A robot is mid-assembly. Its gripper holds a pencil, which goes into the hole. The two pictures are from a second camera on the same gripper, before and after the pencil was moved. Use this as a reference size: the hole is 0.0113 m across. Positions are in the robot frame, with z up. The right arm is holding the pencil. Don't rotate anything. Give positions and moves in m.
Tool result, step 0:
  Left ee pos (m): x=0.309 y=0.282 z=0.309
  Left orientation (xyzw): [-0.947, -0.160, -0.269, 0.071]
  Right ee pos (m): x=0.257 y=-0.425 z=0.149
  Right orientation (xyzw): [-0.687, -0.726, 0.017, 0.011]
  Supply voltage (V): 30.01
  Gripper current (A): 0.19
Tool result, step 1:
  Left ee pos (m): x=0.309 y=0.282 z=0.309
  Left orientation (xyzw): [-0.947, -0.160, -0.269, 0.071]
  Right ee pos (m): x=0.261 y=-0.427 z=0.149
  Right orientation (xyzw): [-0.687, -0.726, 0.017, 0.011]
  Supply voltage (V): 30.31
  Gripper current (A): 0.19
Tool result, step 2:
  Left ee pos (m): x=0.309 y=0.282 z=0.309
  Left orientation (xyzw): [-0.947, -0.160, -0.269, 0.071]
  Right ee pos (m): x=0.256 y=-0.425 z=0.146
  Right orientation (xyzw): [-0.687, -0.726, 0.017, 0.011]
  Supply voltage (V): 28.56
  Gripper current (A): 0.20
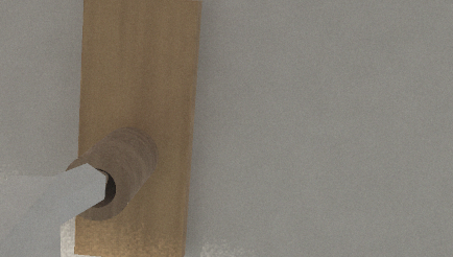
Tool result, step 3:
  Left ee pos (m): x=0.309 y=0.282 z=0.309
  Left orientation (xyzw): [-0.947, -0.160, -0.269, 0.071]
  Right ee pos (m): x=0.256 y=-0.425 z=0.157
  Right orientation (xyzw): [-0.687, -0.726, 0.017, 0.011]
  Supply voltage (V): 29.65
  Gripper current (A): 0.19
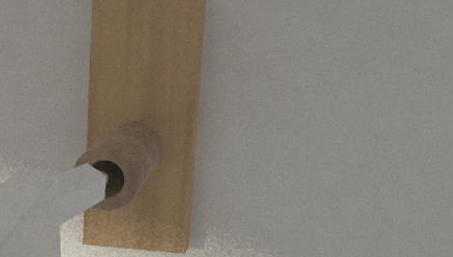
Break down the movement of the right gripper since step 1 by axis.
x=-0.005 y=0.002 z=0.008
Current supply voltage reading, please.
29.65 V
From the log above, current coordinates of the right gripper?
x=0.256 y=-0.425 z=0.157
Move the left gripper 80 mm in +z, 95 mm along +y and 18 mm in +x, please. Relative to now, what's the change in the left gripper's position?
x=0.018 y=0.095 z=0.080
